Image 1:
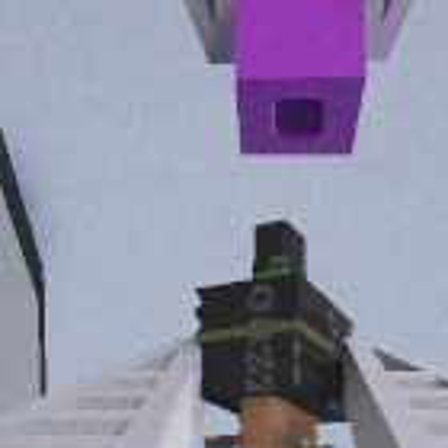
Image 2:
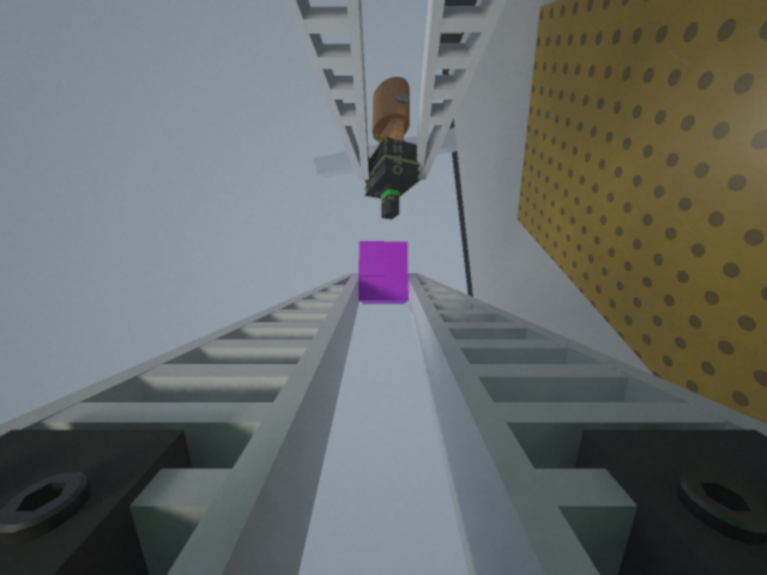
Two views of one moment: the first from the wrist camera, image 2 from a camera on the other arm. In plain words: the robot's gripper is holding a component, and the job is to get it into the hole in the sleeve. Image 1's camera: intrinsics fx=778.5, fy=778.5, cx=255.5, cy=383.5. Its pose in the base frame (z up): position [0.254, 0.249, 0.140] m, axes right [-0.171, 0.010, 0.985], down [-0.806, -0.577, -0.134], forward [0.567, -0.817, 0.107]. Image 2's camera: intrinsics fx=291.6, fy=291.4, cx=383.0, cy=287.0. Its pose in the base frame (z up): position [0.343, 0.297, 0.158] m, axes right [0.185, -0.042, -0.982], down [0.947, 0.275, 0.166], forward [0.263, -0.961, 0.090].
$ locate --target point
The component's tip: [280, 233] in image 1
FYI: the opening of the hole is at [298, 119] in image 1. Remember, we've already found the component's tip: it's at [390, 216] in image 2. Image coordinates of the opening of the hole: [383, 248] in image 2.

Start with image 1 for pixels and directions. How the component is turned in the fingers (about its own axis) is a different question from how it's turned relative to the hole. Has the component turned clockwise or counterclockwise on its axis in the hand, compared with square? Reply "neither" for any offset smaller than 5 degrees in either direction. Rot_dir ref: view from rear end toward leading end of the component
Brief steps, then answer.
Across its leading end, its midline runs from [264, 236] to [297, 230]
Square in the fingers, that would run from [262, 233] to [298, 233]
So it's rolled about 24° counterclockwise
=> Counterclockwise
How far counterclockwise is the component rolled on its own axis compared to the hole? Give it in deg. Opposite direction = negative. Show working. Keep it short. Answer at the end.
Across its leading end, its midline runs from [264, 236] to [297, 230]
Matched to the hole, that would run from [262, 233] to [298, 233]
So it's rolled about 24° counterclockwise
=> +24
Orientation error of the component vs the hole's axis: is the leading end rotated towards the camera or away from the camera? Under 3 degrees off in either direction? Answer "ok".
ok
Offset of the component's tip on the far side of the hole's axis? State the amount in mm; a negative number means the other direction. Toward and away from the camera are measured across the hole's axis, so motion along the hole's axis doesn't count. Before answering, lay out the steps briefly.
Image 1: leading end at [280, 233], hole at [298, 119]
Image 2: leading end at [390, 216], hole at [383, 248]
Let g be the gap along the axis, d the offset away from image 1's camera, and s the offset to the right in image 1
s ≈ -3.0 mm
In image 1 it looks 18.1 mm out along the axis: 0.85 g + 0.52 d + 0.01 s = 18.1
In image 2 it looks 14.9 mm out along the axis: 0.97 g - 0.24 d = 14.9
Solving: g = 17.1 mm, d = 6.9 mm
=> +6.9
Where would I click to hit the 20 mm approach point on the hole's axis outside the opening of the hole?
[299, 233]
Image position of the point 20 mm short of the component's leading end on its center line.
[280, 347]
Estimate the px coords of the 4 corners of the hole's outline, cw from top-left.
[274, 100], [323, 100], [319, 137], [274, 137]
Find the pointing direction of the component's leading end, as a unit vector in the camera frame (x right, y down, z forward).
[0.01, -0.97, 0.25]
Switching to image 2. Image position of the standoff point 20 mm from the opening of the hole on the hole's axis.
[383, 204]
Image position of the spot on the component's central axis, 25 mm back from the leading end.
[390, 165]
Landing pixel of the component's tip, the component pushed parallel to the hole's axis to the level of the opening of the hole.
[390, 251]
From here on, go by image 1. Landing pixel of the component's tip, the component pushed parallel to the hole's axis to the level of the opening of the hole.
[280, 141]
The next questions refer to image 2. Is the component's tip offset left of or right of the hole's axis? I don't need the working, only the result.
Right
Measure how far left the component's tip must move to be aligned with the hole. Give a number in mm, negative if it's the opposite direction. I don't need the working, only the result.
+2.9
